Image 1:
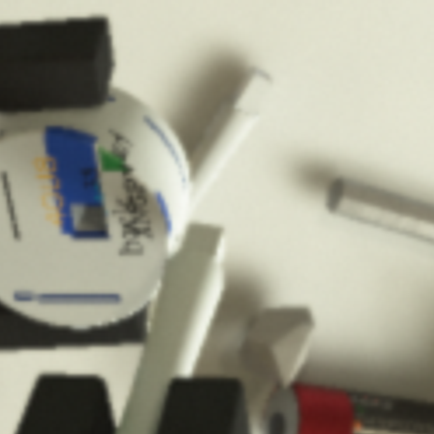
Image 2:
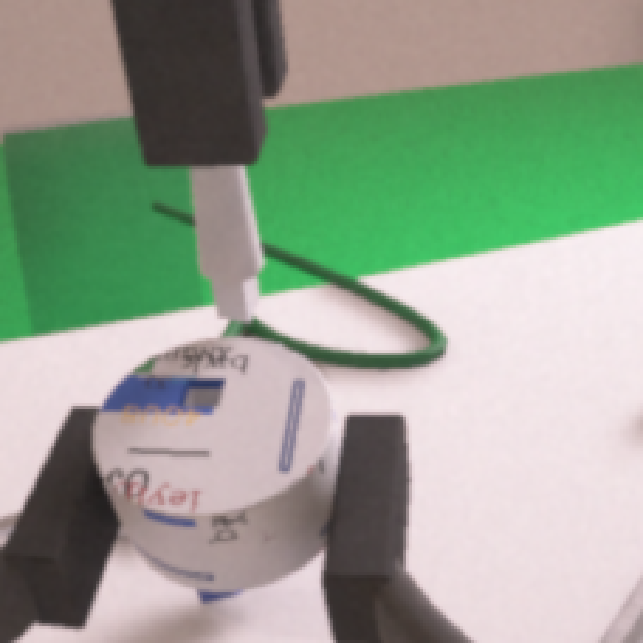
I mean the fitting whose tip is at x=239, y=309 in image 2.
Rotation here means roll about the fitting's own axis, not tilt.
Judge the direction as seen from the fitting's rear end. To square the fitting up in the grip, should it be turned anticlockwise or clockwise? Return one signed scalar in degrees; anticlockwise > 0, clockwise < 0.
9
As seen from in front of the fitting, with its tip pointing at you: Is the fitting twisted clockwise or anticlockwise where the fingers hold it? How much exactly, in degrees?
Anticlockwise, 9 degrees
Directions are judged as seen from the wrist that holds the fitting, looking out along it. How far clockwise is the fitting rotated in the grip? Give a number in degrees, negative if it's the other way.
9
